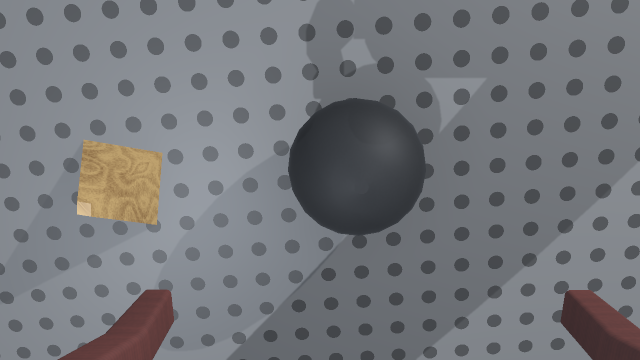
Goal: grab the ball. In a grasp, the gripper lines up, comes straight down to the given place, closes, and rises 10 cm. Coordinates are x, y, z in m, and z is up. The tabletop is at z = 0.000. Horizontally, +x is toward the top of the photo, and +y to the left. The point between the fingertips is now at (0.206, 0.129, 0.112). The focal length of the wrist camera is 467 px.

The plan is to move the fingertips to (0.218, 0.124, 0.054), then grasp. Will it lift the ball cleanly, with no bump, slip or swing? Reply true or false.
false

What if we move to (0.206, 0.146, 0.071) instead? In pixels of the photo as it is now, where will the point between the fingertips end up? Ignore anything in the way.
(305, 239)
